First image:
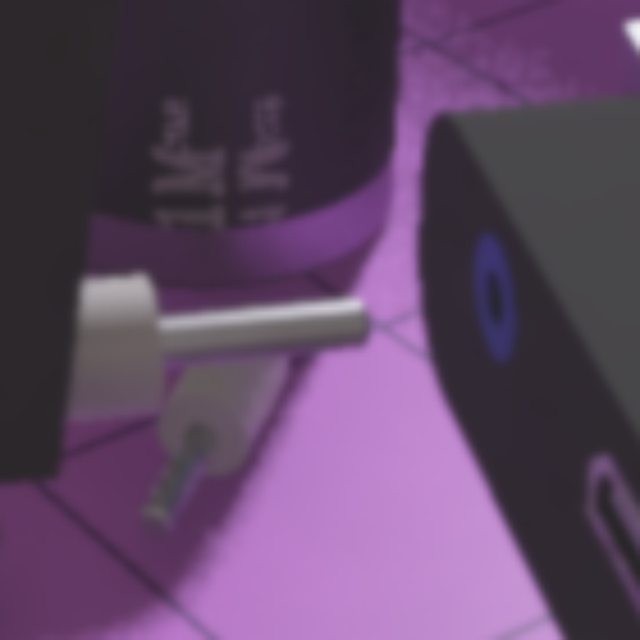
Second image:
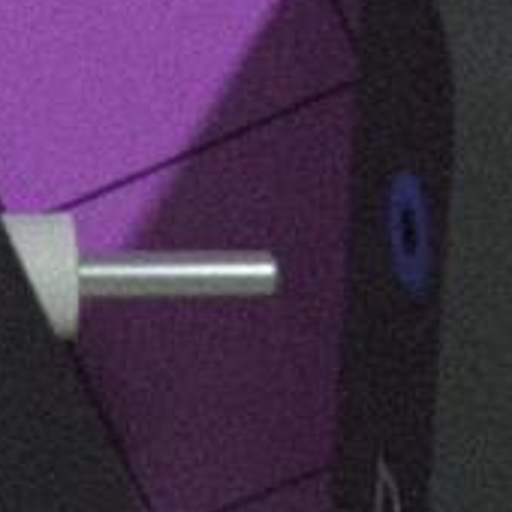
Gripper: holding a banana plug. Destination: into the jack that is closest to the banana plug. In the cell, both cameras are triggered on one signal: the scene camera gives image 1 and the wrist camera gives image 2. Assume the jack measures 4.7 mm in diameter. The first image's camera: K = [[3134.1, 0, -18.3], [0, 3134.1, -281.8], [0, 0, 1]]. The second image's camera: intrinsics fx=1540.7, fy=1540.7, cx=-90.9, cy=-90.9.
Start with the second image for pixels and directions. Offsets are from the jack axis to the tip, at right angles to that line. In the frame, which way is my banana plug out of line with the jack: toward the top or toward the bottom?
bottom
